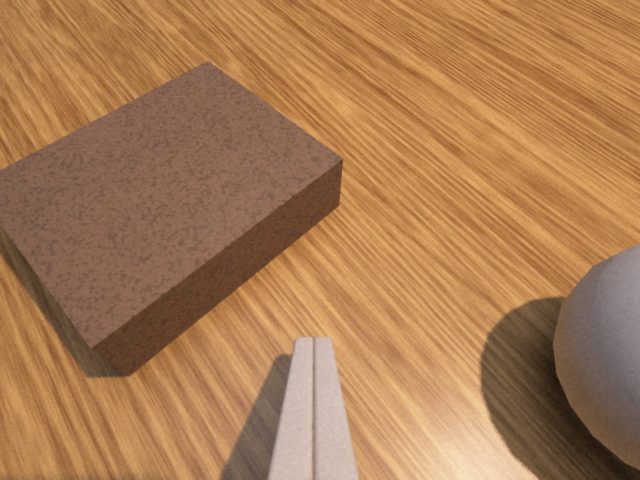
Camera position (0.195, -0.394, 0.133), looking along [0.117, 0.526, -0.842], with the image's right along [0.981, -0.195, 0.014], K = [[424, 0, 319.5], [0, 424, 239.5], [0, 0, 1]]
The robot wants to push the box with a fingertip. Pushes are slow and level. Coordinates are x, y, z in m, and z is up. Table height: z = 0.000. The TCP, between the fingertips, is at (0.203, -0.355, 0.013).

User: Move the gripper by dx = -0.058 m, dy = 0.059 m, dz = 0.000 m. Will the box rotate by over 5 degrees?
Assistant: Yes.

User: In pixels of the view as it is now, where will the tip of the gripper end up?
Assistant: (117, 211)
